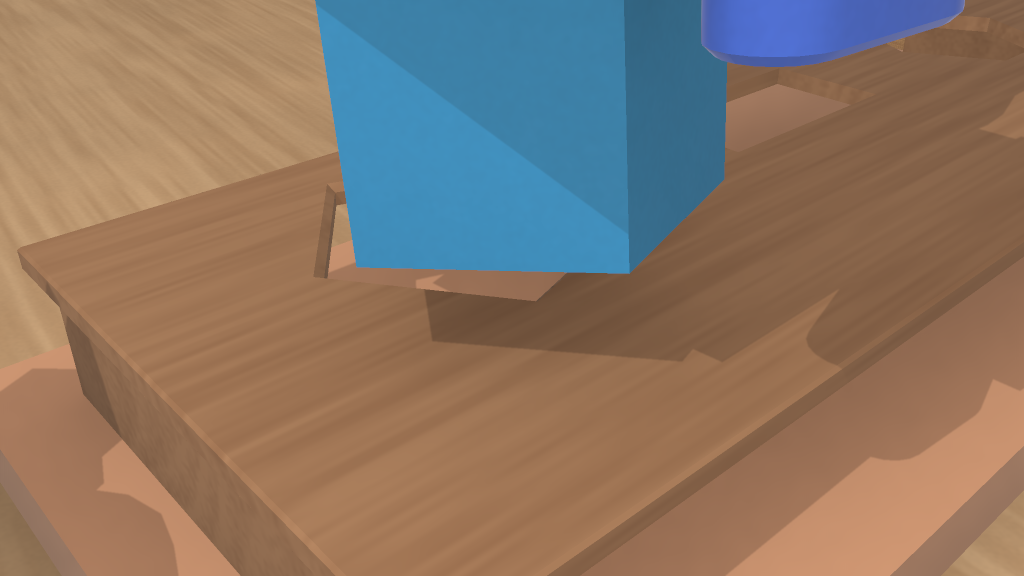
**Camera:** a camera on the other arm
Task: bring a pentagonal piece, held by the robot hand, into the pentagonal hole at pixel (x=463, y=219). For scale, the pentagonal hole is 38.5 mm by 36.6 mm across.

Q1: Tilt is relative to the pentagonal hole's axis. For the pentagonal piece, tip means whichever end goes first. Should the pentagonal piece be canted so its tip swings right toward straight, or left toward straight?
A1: Left

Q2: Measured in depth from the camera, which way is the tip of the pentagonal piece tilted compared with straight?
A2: Toward the camera

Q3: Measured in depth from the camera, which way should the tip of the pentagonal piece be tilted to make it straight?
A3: Away from the camera

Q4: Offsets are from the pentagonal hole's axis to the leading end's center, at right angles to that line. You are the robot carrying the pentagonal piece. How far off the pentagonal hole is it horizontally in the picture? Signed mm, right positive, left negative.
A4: +6.8 mm

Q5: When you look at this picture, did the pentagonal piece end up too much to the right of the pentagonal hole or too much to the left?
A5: right

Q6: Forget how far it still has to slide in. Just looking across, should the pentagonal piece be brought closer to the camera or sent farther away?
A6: farther away
